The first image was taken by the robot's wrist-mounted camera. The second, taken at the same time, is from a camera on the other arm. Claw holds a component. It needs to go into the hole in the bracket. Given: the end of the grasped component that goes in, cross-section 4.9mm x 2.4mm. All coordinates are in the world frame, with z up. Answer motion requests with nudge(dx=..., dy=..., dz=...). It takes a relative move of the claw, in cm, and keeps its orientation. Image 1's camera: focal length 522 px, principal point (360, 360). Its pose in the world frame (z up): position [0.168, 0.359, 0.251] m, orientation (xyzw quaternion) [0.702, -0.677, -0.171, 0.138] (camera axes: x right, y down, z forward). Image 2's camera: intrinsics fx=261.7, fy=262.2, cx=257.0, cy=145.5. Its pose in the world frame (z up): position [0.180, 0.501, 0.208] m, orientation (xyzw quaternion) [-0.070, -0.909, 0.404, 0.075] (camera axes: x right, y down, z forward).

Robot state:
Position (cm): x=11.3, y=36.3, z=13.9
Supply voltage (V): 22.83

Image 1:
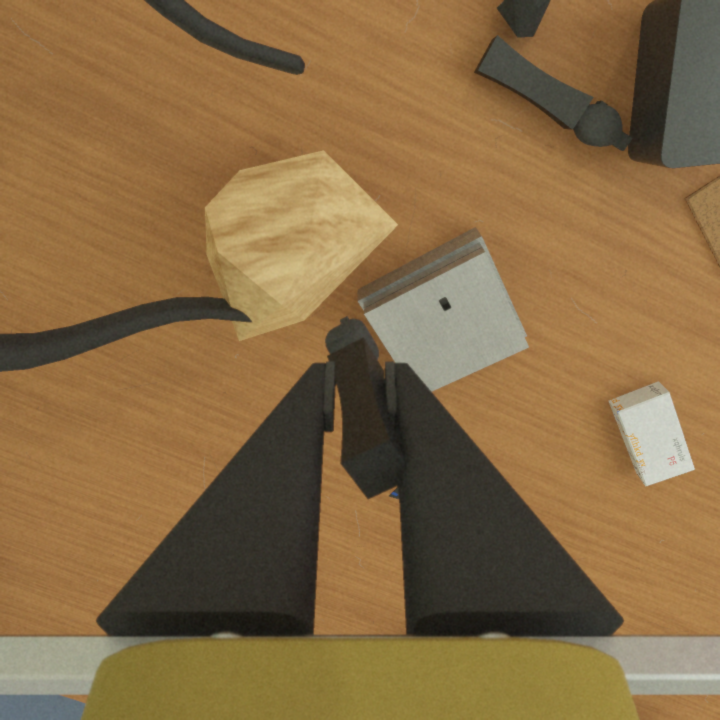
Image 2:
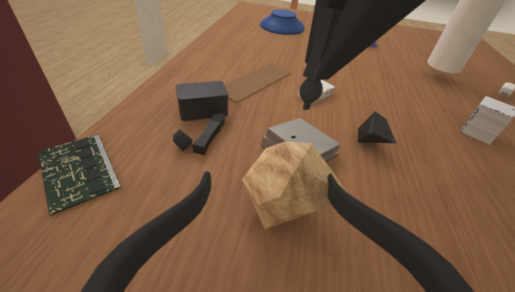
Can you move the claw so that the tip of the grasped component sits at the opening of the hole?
nudge(dx=-1.1, dy=-3.3, dz=-5.2)
